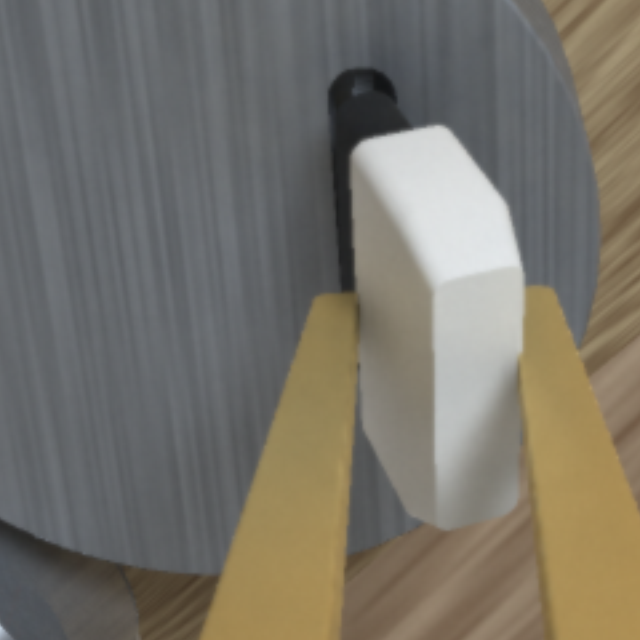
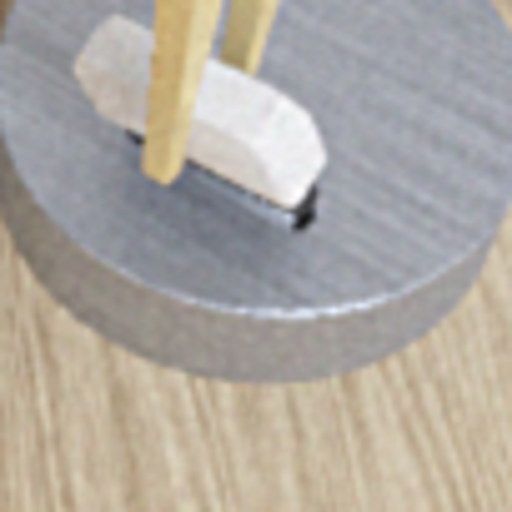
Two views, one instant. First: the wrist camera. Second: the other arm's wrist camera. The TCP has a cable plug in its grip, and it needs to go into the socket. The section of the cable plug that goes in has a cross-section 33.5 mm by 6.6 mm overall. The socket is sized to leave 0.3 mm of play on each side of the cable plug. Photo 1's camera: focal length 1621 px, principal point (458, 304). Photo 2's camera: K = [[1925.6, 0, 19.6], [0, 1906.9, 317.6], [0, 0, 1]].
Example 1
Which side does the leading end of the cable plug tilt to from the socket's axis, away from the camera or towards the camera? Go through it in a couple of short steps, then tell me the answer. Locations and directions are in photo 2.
Leading end at (222, 158)
10 mm back along its center line: (209, 133)
If it were straight, that would be at (230, 120)
The difference has a component of 13.7 px towards the camera
At about 5.32 px/mm, that's 13.7 / 5.32 = 2.6 mm
Its back end leans asin(2.6 / 10) = 15° that way, so its leading end points away from the camera
So: Away
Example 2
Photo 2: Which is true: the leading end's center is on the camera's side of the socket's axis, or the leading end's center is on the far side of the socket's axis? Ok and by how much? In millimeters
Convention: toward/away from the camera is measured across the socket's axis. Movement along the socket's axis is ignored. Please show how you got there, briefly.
Photo 2: leading end at (222, 158), socket at (220, 170)
Photo 1: leading end at (369, 231), socket at (369, 218)
Let g be the gap along the axis, d the offset away from photo 2's camera, and s the offset to the right in photo 2
s ≈ 0.0 mm
In photo 2 it looks 1.8 mm out along the axis: 0.58 g + 0.81 d = 1.8
In photo 1 it looks 0.1 mm across the axis (right is positive): -0.87 d - 0.49 s = 0.1
Solving: g = 3.3 mm, d = -0.1 mm
So: 0.1 mm to the camera's side
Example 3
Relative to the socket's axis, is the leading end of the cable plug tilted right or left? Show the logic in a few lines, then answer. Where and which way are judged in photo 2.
Leading end at (222, 158)
10 mm back along its center line: (209, 133)
If it were straight, that would be at (230, 120)
The difference has a component of 17.5 px left
At about 6.67 px/mm, that's 17.5 / 6.67 = 2.6 mm
Its back end leans asin(2.6 / 10) = 15° that way, so its leading end points right
So: Right
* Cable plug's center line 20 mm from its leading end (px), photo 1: (436, 339)
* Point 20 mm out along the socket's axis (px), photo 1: (364, 307)
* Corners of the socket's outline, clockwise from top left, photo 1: (325, 70), (395, 67), (409, 354), (345, 356)
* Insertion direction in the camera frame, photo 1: [-0.02, -0.47, 0.88]
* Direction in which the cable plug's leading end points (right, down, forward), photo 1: [-0.37, -0.55, 0.75]
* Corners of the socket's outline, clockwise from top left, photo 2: (143, 104), (324, 208), (300, 238), (118, 132)
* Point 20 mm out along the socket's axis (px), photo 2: (235, 93)
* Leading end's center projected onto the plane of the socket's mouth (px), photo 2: (220, 170)
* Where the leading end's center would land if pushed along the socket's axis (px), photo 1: (369, 218)
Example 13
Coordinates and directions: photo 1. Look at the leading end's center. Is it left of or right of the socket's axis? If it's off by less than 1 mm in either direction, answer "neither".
neither
